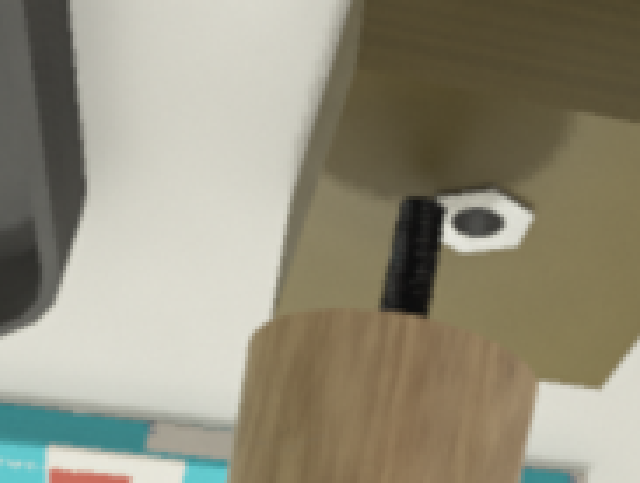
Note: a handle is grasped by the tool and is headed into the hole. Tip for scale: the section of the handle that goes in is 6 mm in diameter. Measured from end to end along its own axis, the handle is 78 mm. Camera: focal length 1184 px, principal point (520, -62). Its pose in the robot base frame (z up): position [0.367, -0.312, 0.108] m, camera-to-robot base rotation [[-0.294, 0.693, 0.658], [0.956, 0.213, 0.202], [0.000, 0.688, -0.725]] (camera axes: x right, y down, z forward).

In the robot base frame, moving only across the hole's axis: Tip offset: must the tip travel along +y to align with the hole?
yes
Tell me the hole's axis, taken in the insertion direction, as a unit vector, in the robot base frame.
[0.00, 0.00, -1.00]
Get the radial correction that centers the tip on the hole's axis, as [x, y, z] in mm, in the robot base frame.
[4.2, 7.9, 0.0]
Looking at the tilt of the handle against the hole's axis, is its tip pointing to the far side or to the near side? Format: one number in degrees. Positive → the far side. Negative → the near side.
-6
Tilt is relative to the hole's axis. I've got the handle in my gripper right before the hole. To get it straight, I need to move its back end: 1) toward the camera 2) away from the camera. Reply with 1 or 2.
1
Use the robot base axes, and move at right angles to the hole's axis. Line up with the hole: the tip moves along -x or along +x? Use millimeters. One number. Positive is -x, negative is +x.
-4.2
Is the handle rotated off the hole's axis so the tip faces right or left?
right
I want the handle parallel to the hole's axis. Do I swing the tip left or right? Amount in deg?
6° left
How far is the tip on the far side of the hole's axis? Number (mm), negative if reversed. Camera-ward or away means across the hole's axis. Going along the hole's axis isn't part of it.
-5.9
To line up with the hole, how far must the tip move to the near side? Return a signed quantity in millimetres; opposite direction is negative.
-5.9
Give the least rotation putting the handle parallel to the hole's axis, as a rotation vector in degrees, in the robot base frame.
[-5, -7, 0]
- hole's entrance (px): (477, 222)
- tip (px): (423, 206)
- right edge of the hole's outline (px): (505, 223)
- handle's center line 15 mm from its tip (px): (401, 326)
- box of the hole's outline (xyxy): [450, 207, 505, 237]
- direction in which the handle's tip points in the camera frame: [0.11, -0.75, 0.65]
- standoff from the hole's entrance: 1.9 mm
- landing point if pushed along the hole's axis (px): (424, 193)
